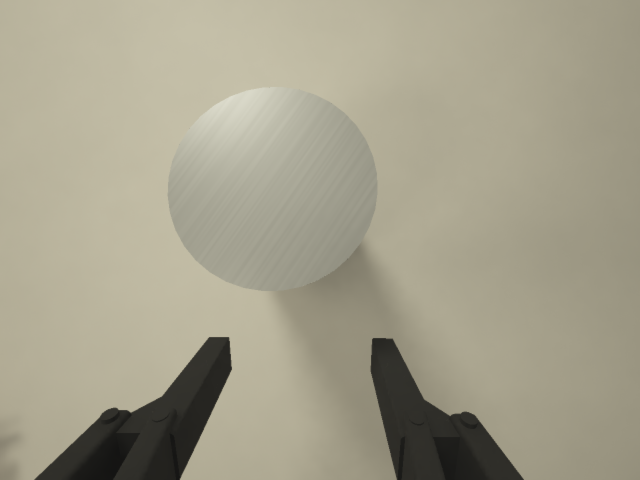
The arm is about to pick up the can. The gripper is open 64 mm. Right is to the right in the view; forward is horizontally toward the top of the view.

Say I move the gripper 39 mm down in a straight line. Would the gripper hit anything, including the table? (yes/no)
no
